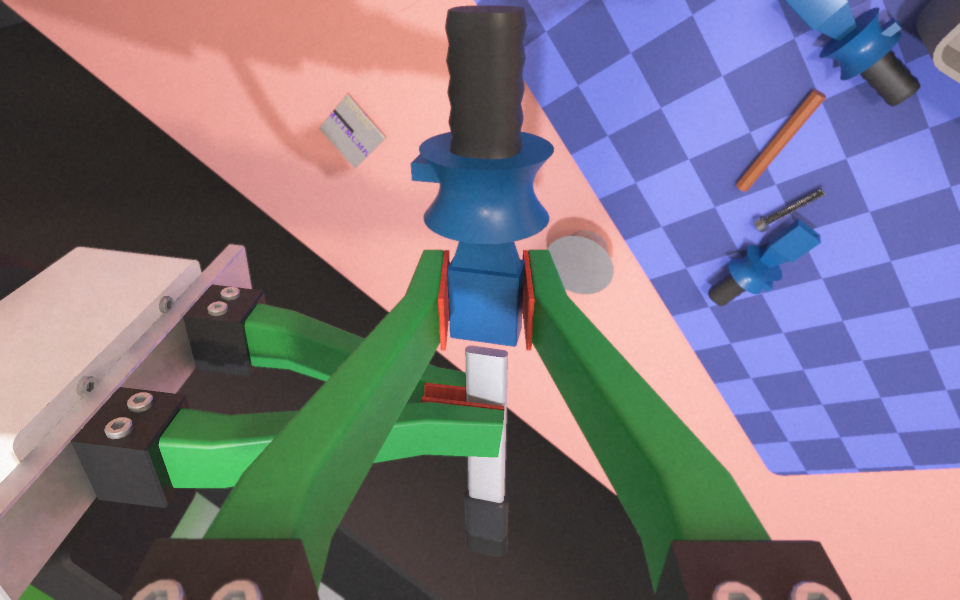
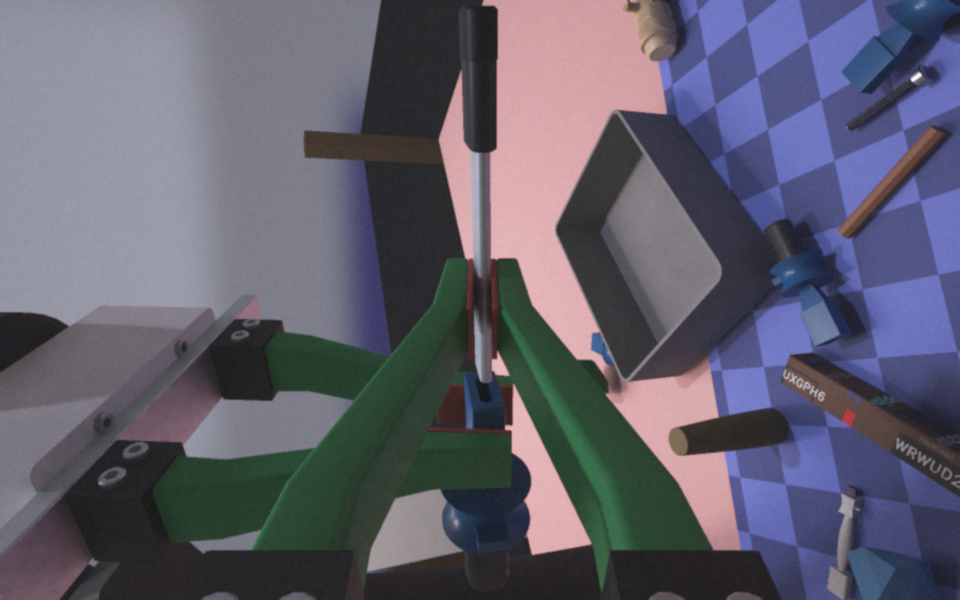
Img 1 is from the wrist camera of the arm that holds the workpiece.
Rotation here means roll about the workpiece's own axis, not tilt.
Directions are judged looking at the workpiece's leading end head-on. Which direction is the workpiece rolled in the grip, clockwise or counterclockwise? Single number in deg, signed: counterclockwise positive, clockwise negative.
13
